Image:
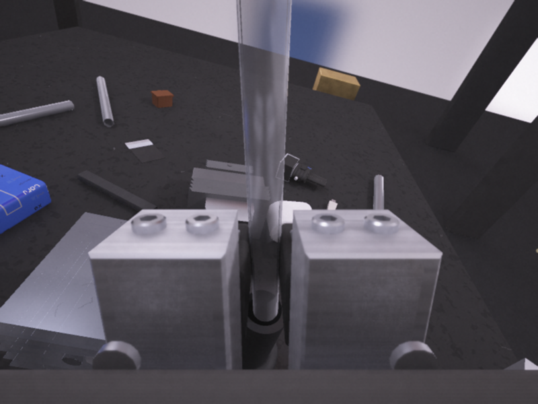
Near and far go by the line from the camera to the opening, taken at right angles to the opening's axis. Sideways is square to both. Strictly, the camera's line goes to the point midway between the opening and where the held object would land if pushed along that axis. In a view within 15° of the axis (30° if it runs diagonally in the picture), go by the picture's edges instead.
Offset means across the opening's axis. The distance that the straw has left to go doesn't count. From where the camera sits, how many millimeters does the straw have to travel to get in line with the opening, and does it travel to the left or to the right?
1.1 mm, to the left
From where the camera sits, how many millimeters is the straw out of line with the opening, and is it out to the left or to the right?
1.1 mm, to the right
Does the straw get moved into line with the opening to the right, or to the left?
left
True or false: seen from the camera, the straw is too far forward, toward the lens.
True
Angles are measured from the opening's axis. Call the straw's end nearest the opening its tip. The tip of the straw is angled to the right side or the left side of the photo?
It is angled to the right side.
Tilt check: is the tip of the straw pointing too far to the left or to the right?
right
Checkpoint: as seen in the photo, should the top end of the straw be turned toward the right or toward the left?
right
